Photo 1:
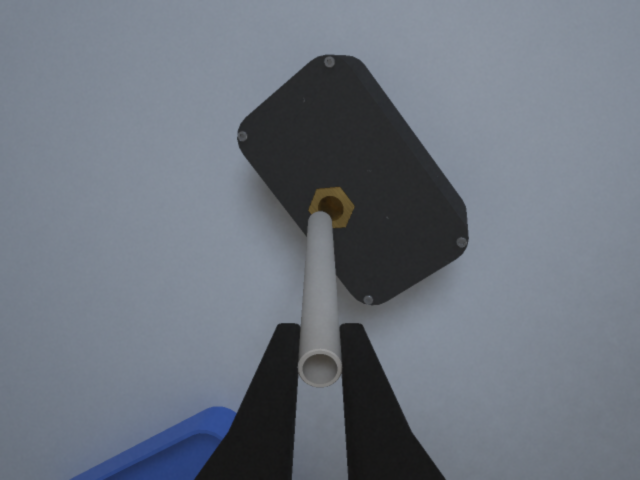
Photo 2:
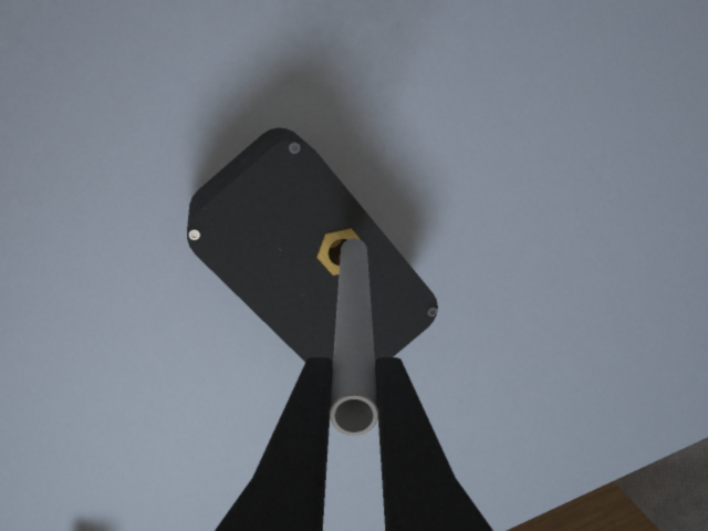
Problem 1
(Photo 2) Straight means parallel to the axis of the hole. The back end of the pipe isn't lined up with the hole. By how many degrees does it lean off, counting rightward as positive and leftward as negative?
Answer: -13°
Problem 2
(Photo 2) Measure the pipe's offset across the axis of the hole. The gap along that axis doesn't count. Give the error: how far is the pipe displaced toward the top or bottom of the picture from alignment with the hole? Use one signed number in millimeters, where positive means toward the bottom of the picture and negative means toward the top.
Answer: -3.7 mm
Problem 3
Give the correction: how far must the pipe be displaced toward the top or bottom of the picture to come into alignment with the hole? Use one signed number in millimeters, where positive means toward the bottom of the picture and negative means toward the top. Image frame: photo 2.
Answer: +3.7 mm
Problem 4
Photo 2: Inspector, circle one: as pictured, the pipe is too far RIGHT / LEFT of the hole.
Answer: Right
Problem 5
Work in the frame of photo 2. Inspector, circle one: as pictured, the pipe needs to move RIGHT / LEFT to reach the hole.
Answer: Left
